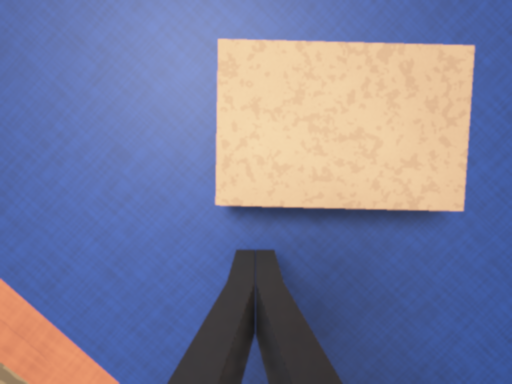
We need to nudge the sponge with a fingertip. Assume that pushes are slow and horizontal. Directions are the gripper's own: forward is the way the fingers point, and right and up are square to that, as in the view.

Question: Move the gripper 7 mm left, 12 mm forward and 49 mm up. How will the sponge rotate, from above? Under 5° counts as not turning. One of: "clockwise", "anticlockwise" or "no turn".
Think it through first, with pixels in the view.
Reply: The push goes from (255, 273) to (237, 149).
In the view, it goes mostly up.
The center of mass is at (335, 130).
The push's line passes left of the center of mass.
Pushing up, left of the center of mass, turns it clockwise.
Answer: clockwise

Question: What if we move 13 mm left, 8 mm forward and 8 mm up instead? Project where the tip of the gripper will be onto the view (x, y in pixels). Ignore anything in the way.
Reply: (223, 247)
